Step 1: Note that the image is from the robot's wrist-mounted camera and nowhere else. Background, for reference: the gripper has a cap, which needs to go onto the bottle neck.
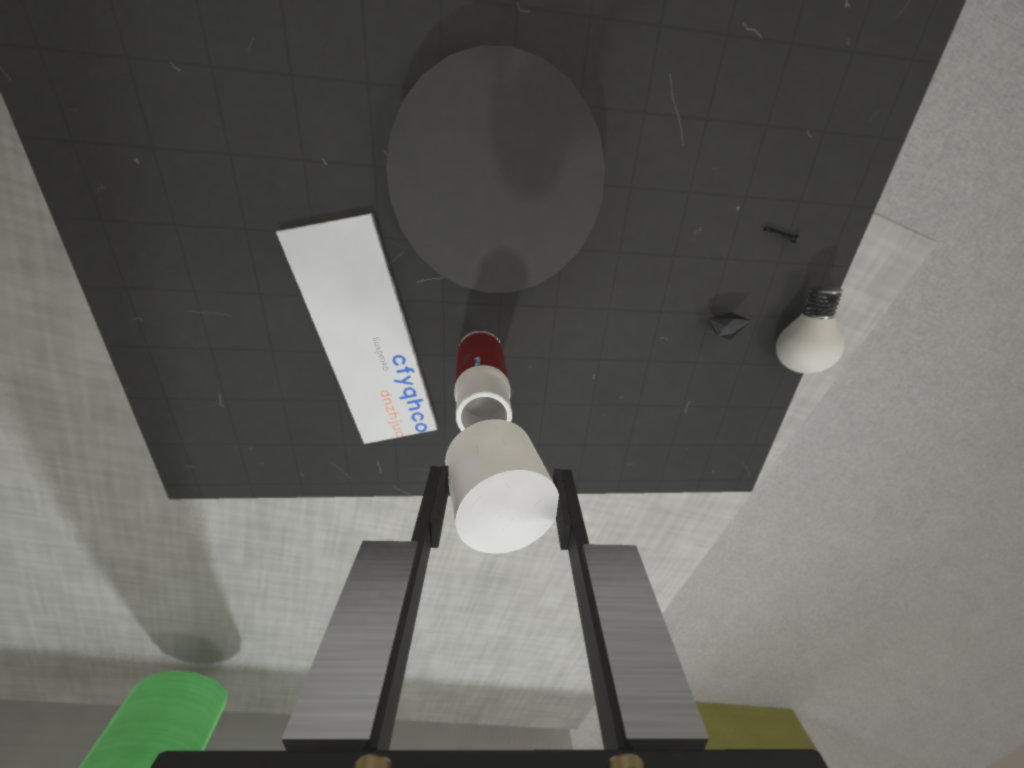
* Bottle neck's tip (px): (484, 417)
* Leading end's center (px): (489, 457)
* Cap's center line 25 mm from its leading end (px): (506, 506)
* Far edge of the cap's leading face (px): (491, 491)
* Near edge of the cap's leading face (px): (487, 419)
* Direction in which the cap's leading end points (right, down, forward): [-0.26, -0.42, 0.87]
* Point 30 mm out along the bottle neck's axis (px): (486, 455)
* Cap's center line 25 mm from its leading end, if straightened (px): (493, 508)
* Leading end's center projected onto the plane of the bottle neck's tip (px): (485, 398)
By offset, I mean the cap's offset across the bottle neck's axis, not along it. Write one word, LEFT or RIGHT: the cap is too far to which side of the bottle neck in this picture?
RIGHT
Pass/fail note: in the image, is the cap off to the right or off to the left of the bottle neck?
Off to the right
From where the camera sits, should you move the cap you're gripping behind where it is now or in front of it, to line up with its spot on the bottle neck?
Behind
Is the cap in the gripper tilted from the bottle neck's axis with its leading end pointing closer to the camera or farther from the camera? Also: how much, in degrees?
0°
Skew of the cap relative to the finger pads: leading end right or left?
Left
